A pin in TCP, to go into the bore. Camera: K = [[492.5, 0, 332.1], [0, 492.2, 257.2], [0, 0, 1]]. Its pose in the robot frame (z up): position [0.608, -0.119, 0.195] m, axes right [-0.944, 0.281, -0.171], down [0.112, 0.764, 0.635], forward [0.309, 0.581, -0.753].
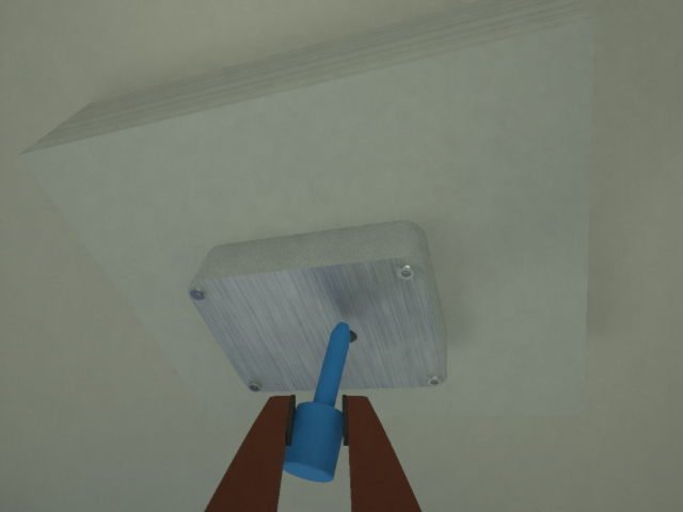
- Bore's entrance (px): [346, 336]
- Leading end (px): [343, 325]
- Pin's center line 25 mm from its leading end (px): [327, 389]
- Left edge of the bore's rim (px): [336, 334]
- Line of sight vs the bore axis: 50 degrees
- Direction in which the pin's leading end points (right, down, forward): [0.23, -0.78, 0.59]
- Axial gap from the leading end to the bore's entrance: 4 mm
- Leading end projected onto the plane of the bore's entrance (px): [345, 316]
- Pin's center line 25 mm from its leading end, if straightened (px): [331, 381]

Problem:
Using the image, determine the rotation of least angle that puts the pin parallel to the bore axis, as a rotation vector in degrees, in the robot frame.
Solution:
[11, -7, 0]

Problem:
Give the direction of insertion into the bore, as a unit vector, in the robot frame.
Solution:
[0.00, 0.00, -1.00]

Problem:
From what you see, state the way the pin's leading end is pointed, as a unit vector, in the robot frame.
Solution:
[-0.12, -0.19, -0.98]

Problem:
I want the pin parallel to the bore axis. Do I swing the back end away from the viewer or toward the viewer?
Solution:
Toward

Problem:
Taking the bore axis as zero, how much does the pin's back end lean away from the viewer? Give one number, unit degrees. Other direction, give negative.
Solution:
13

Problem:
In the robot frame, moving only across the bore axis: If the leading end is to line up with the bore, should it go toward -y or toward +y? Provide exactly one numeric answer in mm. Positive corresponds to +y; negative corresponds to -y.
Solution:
11

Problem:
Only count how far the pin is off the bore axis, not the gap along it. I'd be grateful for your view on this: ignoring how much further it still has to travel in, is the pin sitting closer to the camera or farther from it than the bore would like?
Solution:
closer

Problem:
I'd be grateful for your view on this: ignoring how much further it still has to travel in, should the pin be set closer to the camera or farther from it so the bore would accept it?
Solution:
farther

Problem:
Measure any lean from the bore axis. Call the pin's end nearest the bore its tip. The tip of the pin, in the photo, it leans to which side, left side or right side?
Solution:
right
